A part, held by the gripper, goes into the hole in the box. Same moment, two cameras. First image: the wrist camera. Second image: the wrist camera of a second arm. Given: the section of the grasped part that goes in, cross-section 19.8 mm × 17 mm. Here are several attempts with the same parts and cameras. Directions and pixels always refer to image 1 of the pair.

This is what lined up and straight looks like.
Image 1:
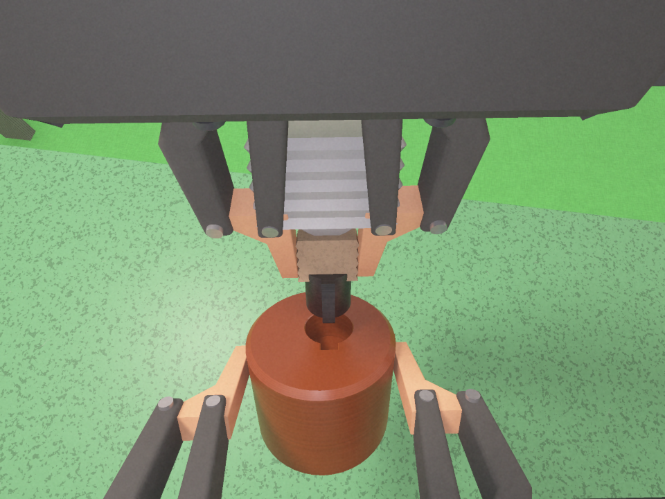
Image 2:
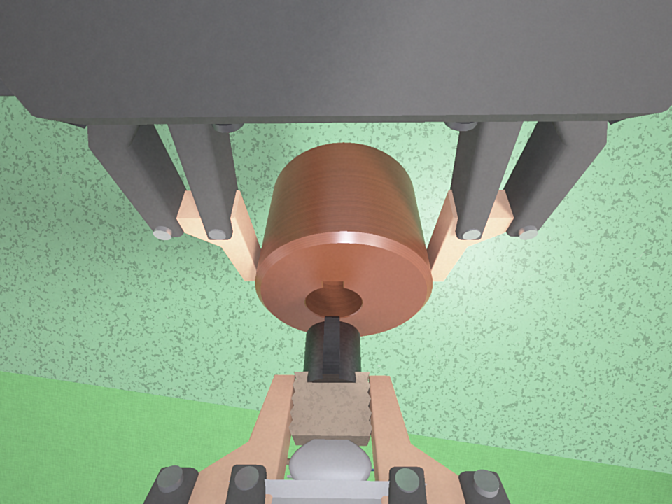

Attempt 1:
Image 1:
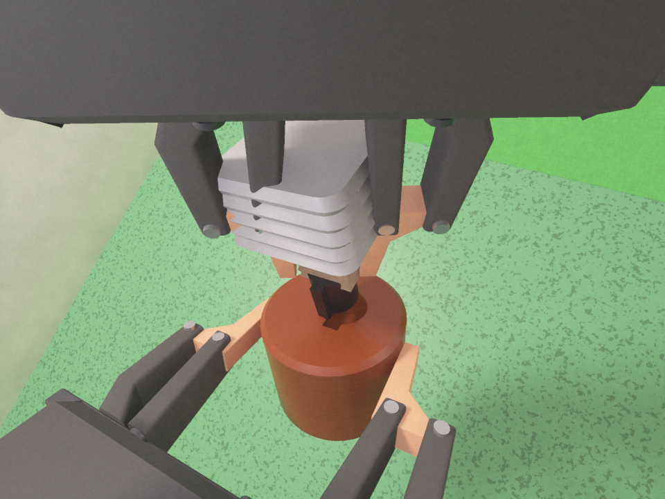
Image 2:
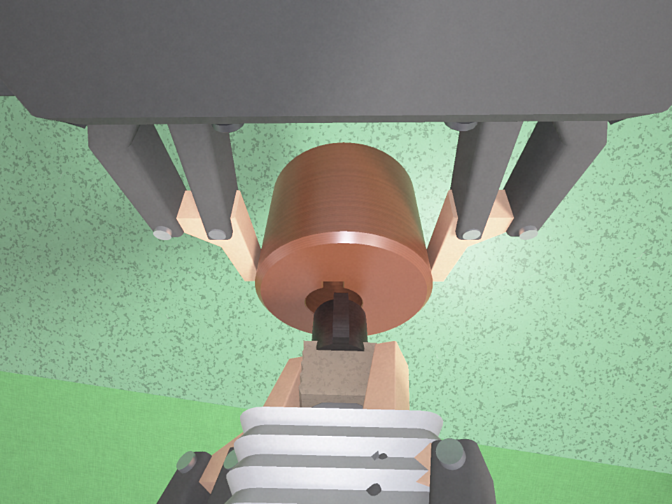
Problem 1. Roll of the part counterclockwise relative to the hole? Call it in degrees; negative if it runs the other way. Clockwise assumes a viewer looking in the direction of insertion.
-2

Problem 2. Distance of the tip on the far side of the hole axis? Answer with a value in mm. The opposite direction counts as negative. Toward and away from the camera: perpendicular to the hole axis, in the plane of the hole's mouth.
0.5
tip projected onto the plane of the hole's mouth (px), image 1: [338, 305]

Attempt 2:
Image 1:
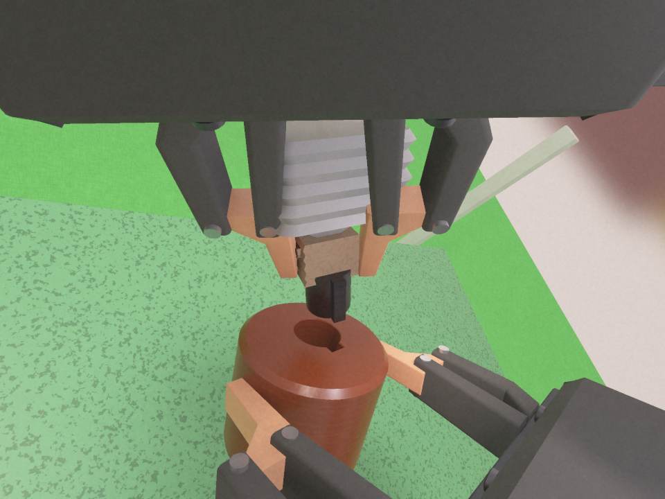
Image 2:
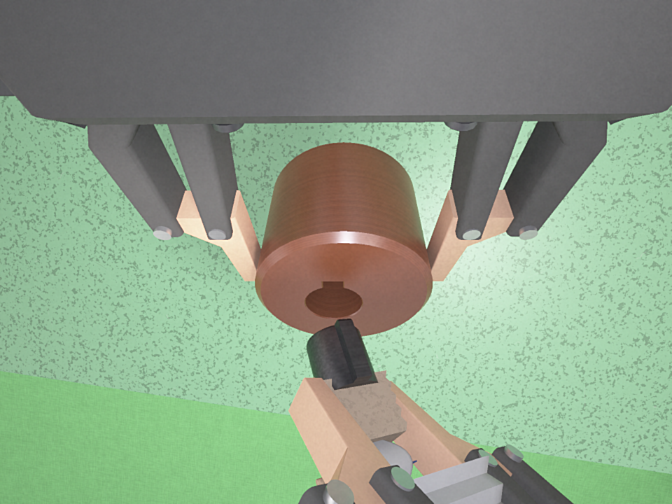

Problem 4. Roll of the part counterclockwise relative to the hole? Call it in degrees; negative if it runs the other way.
-20

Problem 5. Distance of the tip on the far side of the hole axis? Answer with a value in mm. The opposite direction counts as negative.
-1.3
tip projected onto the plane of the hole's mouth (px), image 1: [320, 334]

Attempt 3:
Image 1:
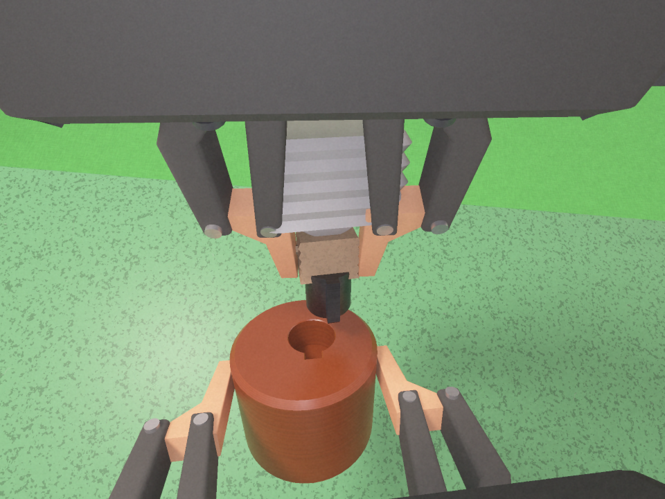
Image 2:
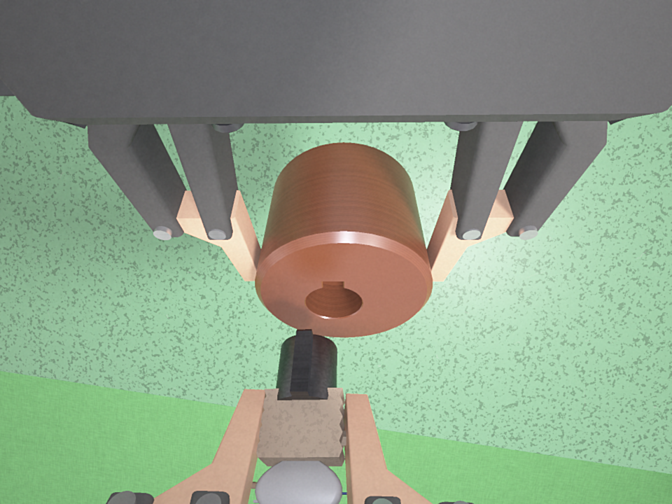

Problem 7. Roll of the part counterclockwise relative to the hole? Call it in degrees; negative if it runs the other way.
4

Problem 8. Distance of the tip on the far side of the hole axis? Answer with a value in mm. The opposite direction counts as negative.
-0.9
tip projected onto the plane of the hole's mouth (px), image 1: [329, 336]

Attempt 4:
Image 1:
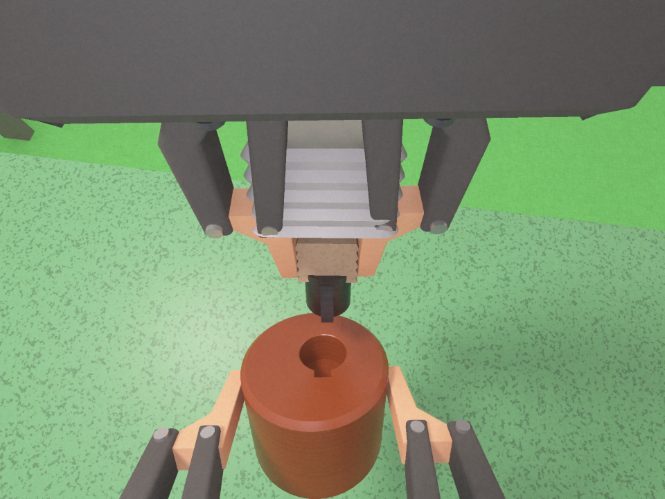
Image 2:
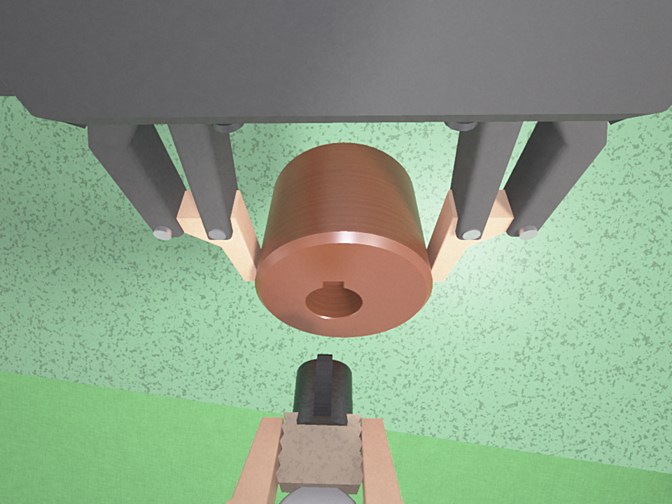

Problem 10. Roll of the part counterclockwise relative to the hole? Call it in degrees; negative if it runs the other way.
-3

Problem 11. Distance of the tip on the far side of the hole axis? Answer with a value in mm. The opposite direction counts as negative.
5.2
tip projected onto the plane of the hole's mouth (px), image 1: [329, 341]
